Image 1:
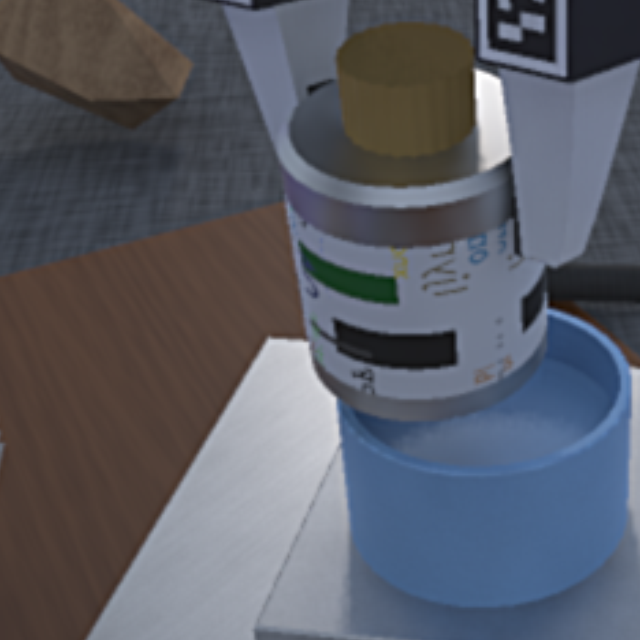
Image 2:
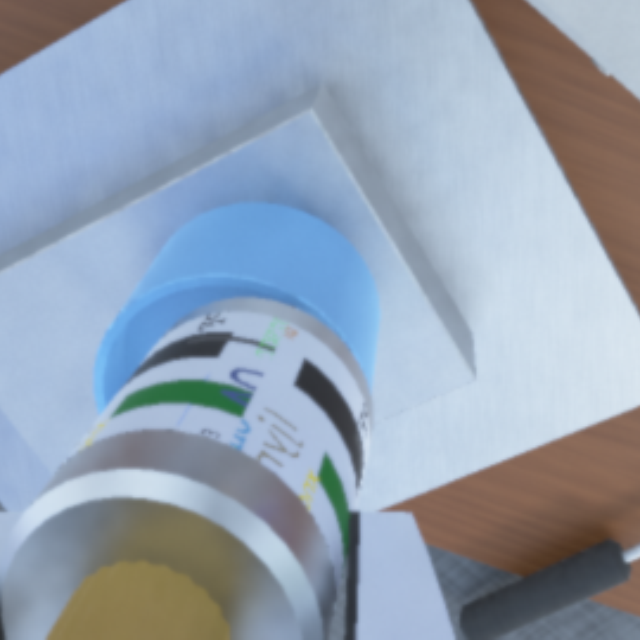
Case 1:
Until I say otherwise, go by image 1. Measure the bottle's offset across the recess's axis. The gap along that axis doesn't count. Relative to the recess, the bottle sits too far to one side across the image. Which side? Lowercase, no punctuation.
left

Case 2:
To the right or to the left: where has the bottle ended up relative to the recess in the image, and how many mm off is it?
To the left, 9.5 mm

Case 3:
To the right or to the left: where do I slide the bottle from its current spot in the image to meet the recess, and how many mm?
To the right, 9.5 mm

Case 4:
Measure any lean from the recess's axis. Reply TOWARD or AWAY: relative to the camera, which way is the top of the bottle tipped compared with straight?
TOWARD

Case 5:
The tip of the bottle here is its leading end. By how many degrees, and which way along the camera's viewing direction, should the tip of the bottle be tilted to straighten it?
6° toward the camera
